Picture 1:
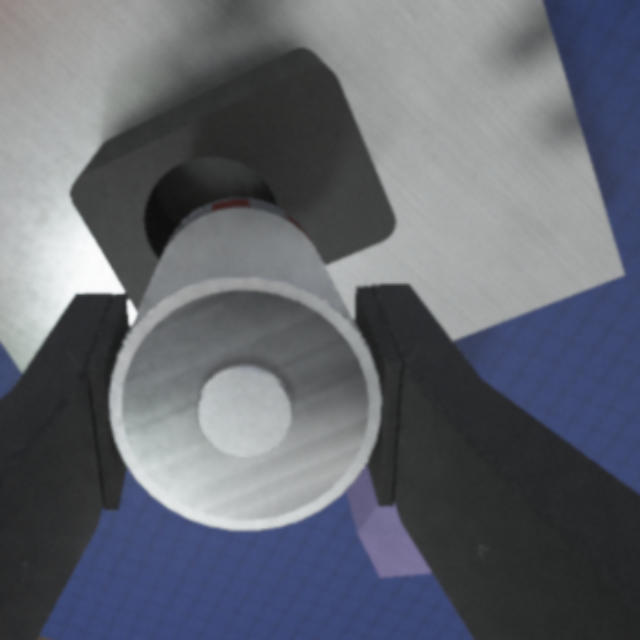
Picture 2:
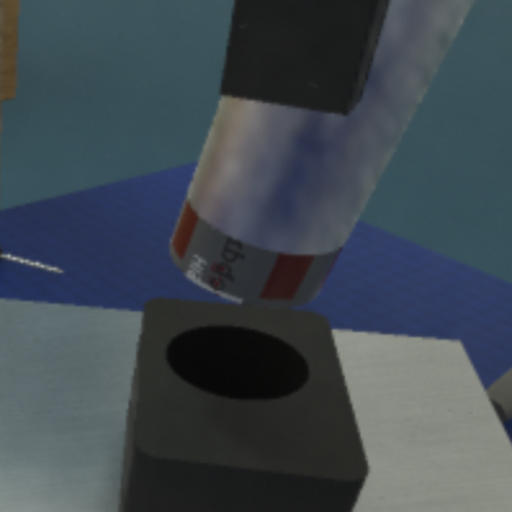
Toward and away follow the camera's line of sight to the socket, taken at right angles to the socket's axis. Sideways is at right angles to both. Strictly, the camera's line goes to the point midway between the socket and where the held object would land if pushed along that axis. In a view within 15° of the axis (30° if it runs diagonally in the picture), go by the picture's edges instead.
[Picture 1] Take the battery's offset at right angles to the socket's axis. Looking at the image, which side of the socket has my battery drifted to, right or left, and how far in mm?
Right, 6.7 mm

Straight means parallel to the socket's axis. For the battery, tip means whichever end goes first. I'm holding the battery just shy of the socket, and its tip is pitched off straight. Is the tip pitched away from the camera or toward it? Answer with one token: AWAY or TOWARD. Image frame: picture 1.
AWAY

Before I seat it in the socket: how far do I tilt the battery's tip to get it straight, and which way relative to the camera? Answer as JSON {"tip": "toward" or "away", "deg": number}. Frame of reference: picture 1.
{"tip": "toward", "deg": 10}

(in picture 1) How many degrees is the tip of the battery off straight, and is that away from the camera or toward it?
10°, away from the camera

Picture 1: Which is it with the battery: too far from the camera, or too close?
Too far from the camera, 1.4 mm.

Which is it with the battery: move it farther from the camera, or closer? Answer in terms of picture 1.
Move it closer to the camera, 1.4 mm.
